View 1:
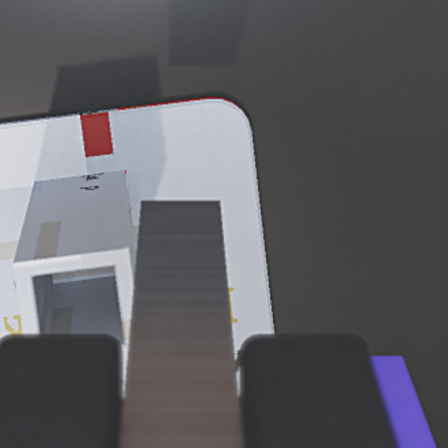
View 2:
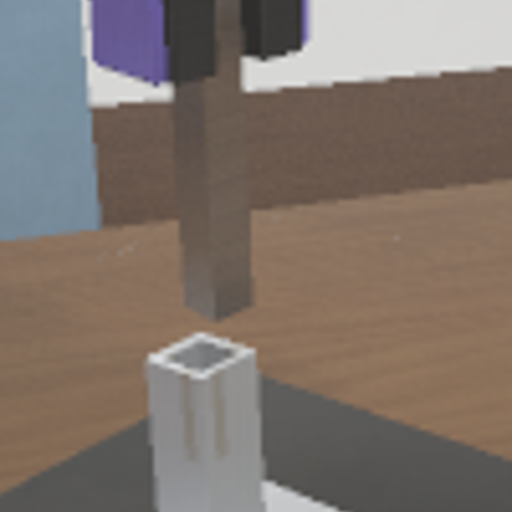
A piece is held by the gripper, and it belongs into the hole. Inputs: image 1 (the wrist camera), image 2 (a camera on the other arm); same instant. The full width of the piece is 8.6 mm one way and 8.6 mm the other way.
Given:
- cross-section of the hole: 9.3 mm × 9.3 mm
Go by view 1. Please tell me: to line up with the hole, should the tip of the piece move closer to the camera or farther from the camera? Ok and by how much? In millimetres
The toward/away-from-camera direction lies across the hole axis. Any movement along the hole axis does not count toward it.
farther, 8.8 mm
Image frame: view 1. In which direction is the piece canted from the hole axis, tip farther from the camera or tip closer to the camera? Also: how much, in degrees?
closer, 5 degrees
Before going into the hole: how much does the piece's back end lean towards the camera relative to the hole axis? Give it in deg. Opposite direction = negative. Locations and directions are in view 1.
-5
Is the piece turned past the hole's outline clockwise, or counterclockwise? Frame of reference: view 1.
clockwise
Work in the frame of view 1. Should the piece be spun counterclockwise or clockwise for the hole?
Counterclockwise
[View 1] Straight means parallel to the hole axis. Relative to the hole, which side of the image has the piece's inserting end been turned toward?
Right
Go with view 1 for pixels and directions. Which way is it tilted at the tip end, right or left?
right
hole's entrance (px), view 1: (78, 311)
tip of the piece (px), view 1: (180, 237)
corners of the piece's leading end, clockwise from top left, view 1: (140, 200), (220, 200), (219, 274), (141, 274)
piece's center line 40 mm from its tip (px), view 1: (181, 417)
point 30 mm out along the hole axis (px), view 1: (68, 424)
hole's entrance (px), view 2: (201, 354)
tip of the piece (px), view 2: (218, 305)
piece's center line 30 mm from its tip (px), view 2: (210, 146)
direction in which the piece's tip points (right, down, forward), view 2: [0.02, 0.94, 0.33]
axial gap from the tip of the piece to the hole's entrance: 2.6 mm
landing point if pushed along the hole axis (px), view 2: (219, 319)
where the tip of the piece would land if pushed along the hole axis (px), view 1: (179, 231)
